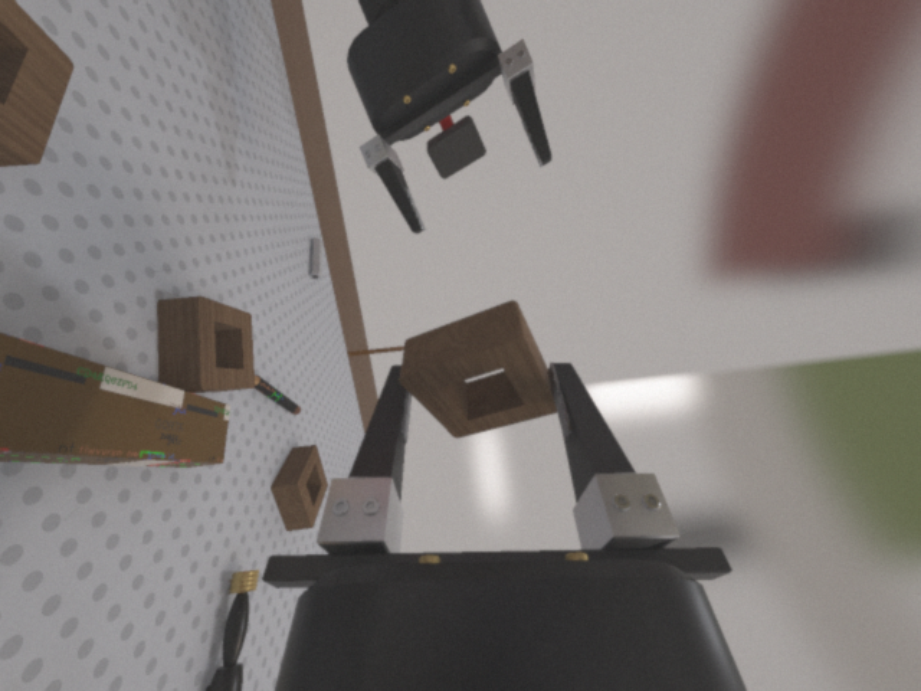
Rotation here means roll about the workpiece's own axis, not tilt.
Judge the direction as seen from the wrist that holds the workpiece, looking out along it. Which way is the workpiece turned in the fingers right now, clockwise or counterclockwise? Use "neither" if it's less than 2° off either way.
Counterclockwise

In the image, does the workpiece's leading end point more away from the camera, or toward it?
Away

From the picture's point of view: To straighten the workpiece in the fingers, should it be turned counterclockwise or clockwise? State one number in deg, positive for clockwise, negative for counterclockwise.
25.5

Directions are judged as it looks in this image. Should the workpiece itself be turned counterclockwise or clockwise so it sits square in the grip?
Clockwise
